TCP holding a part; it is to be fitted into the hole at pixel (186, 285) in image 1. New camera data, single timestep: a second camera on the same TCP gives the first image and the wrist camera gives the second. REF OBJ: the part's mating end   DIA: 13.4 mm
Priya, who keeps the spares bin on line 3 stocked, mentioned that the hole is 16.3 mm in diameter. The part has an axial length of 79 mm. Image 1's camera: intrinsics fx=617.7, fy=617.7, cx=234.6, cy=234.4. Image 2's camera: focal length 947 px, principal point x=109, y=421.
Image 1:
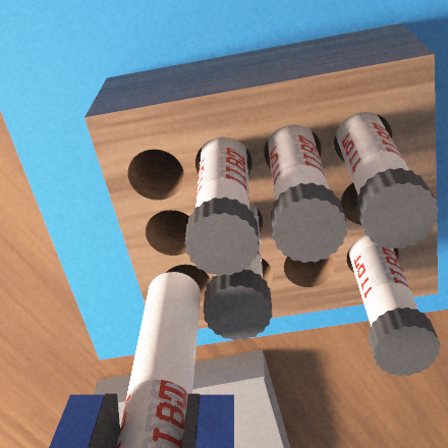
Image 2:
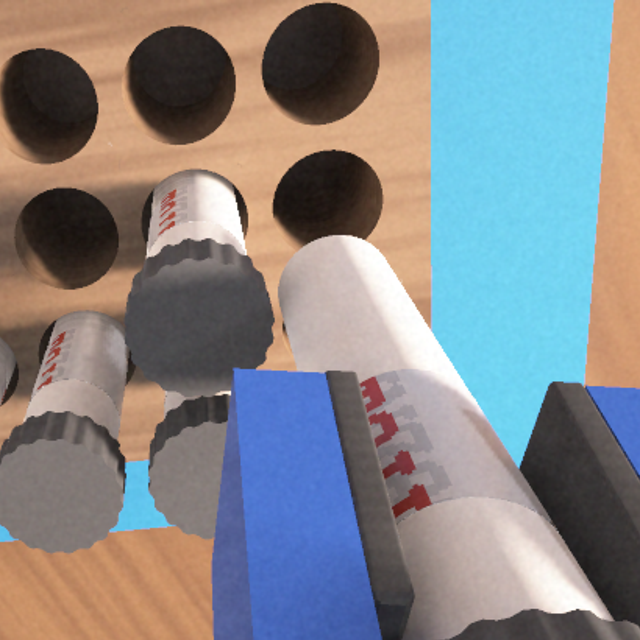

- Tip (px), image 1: x=174, y=291
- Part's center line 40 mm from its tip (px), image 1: x=158, y=407
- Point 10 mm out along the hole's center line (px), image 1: x=184, y=304
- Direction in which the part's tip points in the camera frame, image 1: [0.00, -0.52, 0.86]
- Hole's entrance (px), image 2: x=320, y=65
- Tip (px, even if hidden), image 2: x=333, y=286
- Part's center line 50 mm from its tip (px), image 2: x=433, y=514
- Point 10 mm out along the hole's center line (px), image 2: x=329, y=75
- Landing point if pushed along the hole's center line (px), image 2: x=303, y=215
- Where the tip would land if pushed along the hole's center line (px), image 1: x=182, y=228
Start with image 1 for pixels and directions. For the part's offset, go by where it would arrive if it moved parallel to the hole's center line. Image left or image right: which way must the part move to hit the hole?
Image right
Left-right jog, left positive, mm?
-3.1 mm
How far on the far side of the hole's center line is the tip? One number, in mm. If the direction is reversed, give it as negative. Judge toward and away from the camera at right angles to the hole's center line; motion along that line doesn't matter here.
-21.2
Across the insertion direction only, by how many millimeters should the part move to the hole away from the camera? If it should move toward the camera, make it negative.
+21.2 mm
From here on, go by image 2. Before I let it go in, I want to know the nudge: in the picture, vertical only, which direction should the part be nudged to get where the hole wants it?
Up
